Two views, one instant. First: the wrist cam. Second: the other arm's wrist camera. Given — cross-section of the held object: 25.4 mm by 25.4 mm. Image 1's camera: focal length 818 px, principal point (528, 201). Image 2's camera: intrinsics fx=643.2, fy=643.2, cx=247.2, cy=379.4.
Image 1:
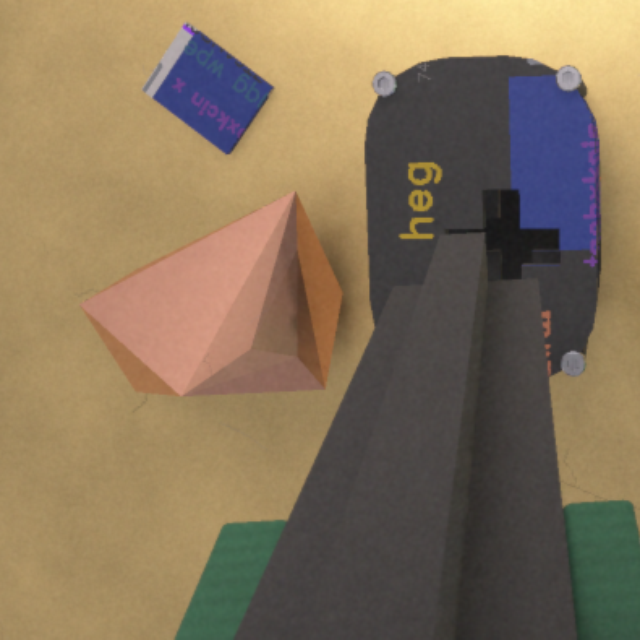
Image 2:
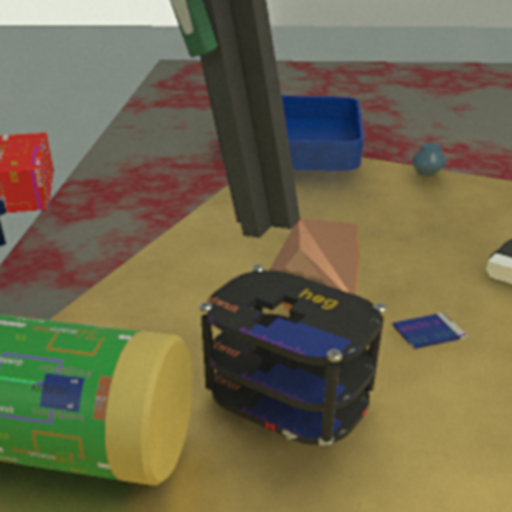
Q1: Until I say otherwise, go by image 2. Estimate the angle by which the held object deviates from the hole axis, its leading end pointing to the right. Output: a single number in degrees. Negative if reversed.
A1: +10

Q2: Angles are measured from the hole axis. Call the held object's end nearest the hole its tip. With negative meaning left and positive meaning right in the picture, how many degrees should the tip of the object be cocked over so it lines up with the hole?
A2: -10°

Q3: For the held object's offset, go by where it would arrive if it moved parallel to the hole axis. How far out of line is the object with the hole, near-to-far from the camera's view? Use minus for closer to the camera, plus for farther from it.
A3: +3.2 mm

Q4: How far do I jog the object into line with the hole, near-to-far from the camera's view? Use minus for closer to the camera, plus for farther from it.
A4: -3.2 mm

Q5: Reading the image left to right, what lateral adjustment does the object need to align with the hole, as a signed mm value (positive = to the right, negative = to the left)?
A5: +3.6 mm

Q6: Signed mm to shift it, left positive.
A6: -3.6 mm

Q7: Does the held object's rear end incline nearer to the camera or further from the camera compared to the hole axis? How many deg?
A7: 2° nearer

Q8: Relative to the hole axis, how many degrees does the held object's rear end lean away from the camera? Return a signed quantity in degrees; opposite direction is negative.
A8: -2

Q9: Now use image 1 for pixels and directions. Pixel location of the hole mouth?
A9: (502, 247)

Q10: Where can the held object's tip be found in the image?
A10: (467, 303)

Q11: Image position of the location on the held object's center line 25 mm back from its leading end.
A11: (458, 359)

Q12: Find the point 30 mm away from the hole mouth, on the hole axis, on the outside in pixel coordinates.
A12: (479, 268)

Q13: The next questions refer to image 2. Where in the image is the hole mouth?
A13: (275, 310)

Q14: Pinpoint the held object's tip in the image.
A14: (268, 221)

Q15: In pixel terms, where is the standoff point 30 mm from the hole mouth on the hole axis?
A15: (276, 247)

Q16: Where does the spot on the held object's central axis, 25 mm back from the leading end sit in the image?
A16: (256, 160)

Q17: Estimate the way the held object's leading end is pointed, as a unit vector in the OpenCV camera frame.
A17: [0.19, 0.75, 0.63]

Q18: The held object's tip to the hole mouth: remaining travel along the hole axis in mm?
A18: 39.7 mm

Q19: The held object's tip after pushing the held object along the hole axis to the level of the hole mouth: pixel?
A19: (267, 306)

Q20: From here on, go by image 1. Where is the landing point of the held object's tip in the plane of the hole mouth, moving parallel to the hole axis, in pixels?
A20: (499, 268)

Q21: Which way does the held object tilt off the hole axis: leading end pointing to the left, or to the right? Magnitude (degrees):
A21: 7° left

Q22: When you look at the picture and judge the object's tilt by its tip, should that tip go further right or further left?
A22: The tip should go further right.

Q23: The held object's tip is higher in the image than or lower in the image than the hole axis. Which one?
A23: lower

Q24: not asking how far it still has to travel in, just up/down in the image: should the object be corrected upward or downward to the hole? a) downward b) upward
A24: b
